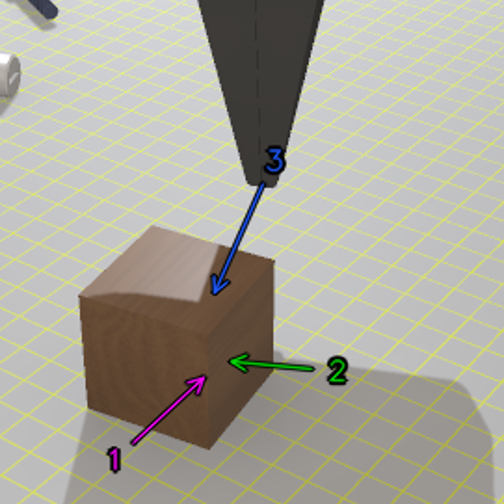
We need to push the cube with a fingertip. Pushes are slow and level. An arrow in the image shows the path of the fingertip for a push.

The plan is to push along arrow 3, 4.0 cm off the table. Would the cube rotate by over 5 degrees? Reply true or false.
true
